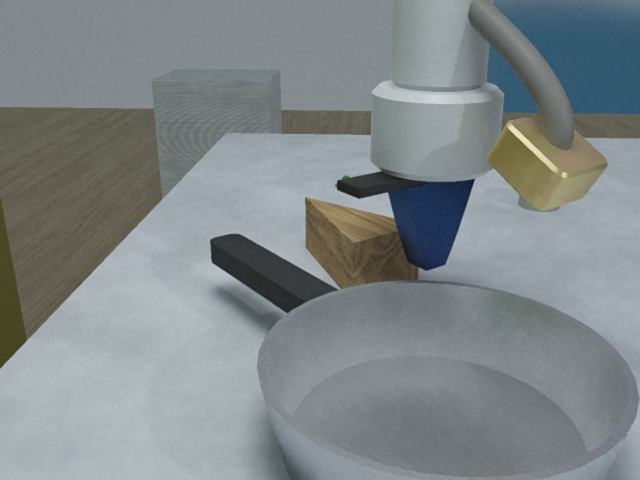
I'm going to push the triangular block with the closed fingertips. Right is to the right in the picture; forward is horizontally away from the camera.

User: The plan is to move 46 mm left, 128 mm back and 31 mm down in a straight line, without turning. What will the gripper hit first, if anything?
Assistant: The pan
